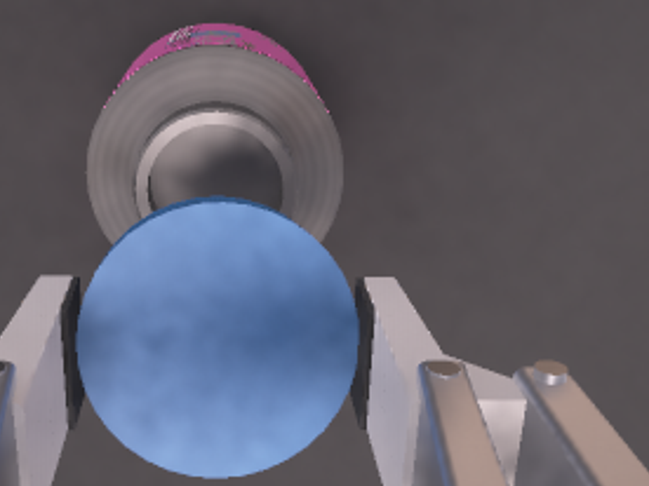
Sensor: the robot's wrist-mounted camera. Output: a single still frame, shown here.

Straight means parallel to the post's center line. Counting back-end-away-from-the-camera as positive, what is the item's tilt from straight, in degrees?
-11.7 degrees

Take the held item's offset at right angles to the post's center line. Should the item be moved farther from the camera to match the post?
No
